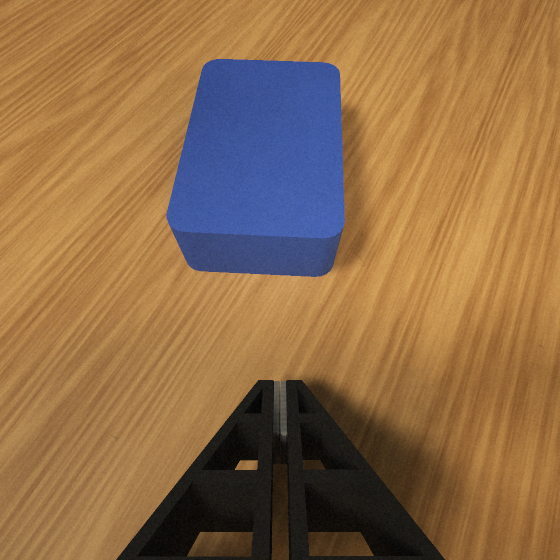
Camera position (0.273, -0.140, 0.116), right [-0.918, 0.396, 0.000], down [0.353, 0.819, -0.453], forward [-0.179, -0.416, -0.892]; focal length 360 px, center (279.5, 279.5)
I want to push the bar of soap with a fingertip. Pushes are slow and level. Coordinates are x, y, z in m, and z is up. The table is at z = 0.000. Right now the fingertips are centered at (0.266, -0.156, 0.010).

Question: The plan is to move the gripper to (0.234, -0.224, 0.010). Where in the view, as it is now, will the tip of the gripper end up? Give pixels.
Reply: (286, 188)

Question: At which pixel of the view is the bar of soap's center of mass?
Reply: (265, 161)

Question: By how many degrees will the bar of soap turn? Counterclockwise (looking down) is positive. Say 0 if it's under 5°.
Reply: 8
